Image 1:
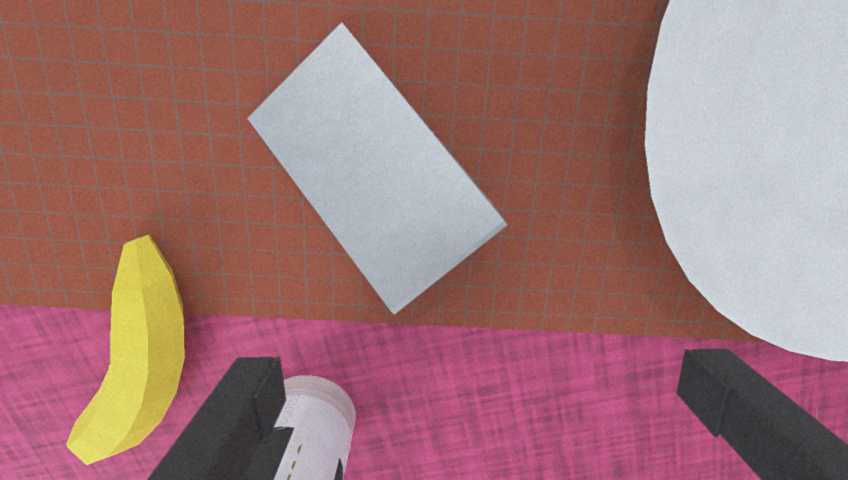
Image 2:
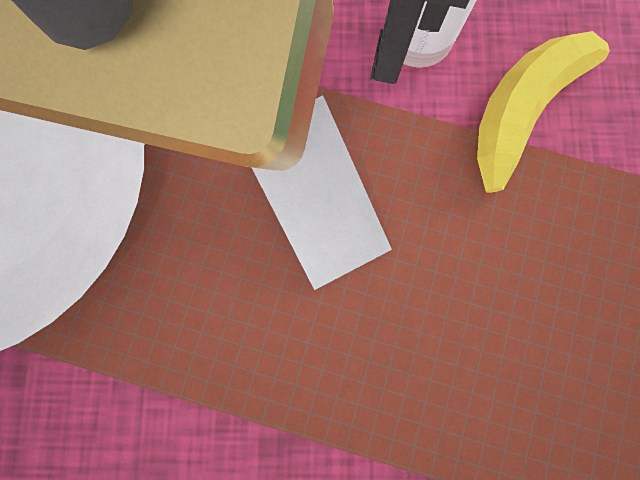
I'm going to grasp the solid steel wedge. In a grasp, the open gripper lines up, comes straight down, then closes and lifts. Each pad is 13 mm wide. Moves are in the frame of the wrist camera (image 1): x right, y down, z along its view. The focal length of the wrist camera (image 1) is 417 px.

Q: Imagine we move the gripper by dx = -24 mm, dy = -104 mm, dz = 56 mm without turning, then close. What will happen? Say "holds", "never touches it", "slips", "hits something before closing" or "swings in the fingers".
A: slips

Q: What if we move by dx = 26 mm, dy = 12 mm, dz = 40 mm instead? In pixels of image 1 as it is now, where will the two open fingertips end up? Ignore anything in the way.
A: (400, 374) and (686, 369)

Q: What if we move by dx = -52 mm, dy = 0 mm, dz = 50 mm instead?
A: (188, 333) and (453, 328)

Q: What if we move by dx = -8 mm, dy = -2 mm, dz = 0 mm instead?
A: (251, 369) and (647, 361)

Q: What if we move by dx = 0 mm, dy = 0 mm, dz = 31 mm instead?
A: (316, 346) and (620, 341)
